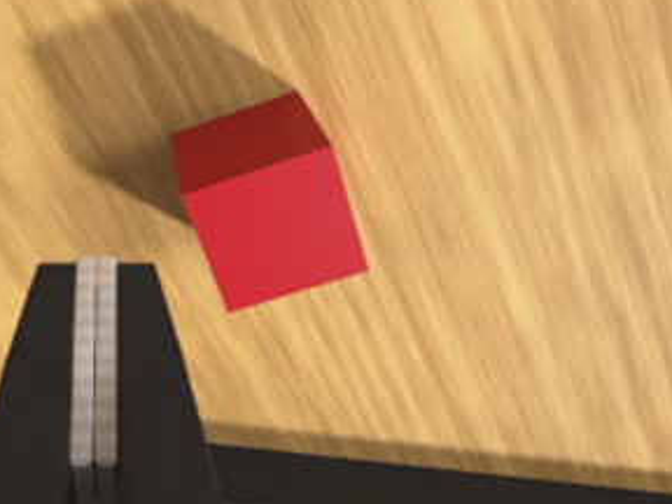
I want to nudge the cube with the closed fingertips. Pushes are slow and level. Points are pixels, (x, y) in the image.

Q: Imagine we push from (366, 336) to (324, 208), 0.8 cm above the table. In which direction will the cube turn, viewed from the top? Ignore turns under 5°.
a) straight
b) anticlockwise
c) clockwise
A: b
